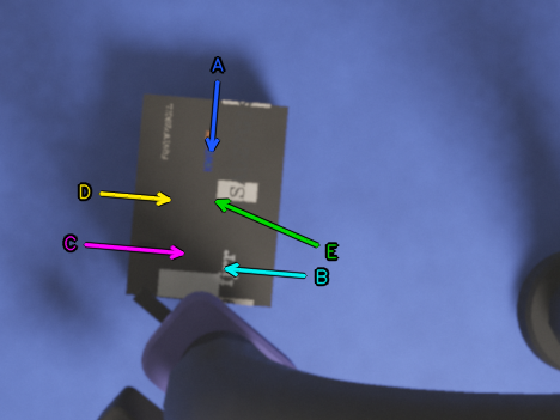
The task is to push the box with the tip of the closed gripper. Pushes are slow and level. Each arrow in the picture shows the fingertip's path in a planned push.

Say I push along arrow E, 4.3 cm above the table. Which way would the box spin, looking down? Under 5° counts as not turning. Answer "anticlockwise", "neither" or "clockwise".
neither
